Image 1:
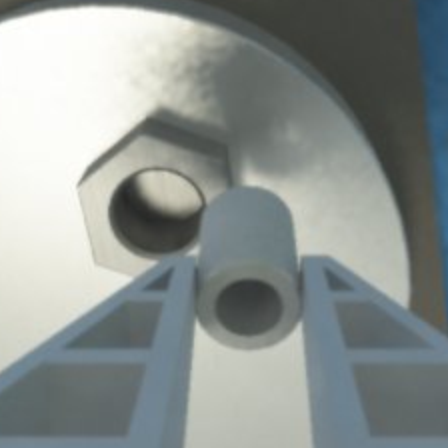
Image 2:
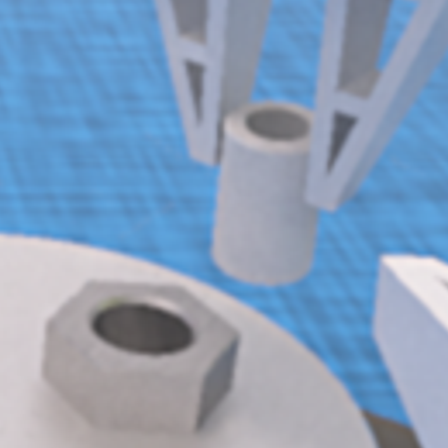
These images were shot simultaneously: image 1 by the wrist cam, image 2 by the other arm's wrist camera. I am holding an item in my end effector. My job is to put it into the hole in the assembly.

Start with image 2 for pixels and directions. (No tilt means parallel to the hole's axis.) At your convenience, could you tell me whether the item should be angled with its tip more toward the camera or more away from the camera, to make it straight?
Toward

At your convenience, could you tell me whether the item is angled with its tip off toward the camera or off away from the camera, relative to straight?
Away

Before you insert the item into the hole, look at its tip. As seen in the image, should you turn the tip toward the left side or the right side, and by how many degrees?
The left side, 2 degrees

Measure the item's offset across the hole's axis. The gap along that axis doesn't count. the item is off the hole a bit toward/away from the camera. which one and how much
toward, 3.4 mm

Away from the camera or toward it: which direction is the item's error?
Toward the camera.

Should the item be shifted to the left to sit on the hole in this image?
Yes
